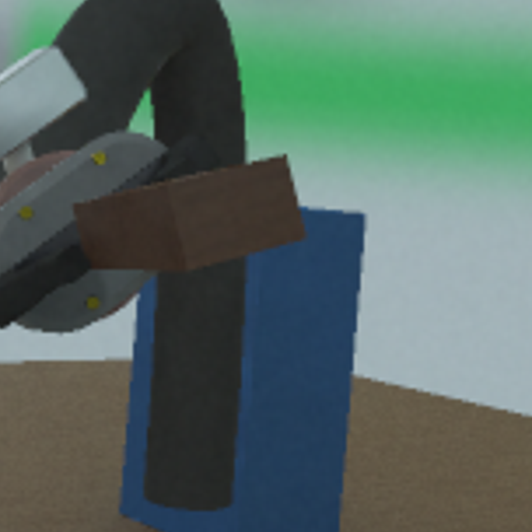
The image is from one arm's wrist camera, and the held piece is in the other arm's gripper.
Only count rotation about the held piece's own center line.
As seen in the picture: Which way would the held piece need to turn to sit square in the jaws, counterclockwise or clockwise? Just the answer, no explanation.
counterclockwise
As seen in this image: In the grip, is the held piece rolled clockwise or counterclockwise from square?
clockwise
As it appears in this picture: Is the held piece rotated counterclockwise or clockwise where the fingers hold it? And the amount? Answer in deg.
22° clockwise
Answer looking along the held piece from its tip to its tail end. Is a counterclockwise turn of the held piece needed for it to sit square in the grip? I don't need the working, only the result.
yes
